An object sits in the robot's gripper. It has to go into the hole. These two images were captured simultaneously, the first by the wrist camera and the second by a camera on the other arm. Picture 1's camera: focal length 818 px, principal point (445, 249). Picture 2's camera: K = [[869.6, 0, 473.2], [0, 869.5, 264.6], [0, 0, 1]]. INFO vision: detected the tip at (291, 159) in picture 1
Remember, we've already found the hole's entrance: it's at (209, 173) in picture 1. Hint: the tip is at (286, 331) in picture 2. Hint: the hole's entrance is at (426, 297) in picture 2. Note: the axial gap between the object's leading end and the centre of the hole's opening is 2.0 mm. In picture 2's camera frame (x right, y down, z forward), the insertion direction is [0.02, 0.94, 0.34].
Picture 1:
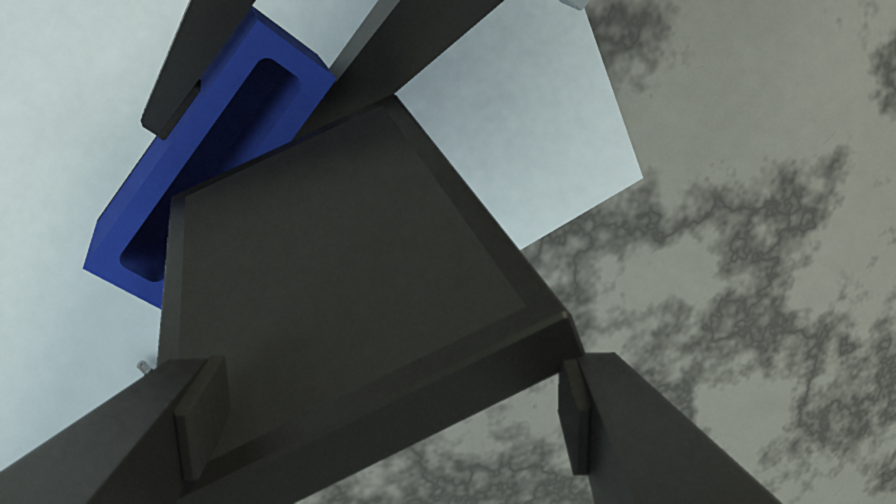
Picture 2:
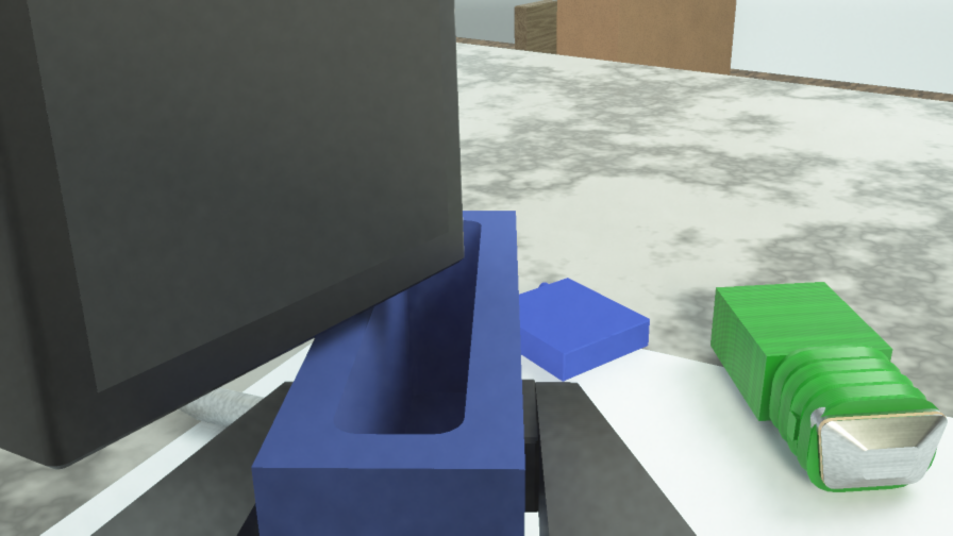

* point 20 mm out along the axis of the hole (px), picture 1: (211, 200)
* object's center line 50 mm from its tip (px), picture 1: (316, 245)
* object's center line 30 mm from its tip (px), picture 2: (255, 37)
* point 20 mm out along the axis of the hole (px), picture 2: (420, 133)
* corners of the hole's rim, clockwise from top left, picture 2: (405, 220), (482, 220), (463, 434), (327, 433)
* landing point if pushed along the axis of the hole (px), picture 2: (287, 348)
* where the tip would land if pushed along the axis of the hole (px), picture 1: (290, 157)
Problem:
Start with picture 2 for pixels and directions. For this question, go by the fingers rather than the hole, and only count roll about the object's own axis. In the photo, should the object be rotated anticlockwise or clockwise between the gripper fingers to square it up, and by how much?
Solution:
It should be rotated 20° clockwise between the fingers.
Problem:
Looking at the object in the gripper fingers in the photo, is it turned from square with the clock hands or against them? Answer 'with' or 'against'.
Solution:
against
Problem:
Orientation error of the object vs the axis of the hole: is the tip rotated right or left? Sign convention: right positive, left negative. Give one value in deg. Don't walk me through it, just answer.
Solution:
1
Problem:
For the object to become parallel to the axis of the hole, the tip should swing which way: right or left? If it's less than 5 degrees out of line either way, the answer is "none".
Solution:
none
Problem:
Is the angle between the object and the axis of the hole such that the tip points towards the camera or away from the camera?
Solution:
towards
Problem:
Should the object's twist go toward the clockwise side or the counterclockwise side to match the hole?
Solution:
counterclockwise
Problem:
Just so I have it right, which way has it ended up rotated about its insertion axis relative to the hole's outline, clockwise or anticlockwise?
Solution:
Clockwise
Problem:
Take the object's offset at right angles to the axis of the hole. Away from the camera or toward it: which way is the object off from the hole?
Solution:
toward
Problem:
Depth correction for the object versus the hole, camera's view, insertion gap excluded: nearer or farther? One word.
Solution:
farther
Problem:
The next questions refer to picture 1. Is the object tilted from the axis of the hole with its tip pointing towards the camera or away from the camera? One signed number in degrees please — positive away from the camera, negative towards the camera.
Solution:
-3
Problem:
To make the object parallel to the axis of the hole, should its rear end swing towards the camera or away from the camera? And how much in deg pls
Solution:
towards, 3 degrees
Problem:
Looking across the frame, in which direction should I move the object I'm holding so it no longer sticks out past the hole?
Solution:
To the left.
